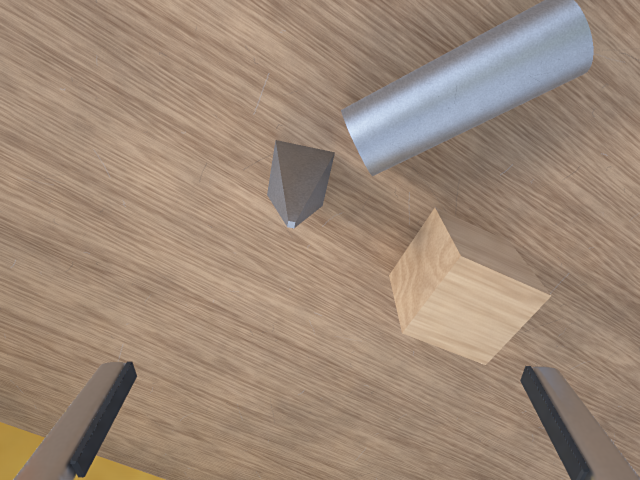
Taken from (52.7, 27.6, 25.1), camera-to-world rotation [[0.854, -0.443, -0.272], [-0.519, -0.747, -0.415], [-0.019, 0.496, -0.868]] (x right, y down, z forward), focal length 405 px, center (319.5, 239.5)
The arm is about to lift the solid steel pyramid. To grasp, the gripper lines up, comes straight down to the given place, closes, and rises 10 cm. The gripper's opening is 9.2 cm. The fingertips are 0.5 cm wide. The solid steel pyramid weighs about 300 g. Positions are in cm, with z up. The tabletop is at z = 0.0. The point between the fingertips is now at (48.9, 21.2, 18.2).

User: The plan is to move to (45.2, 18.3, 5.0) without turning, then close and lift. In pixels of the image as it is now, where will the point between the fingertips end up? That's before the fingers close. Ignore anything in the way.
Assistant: (298, 245)

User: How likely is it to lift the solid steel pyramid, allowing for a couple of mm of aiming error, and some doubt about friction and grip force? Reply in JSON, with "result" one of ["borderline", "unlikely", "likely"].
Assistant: {"result": "unlikely"}

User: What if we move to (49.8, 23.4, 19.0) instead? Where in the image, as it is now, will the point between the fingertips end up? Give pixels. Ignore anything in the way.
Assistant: (305, 313)

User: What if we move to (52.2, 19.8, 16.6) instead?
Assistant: (462, 310)
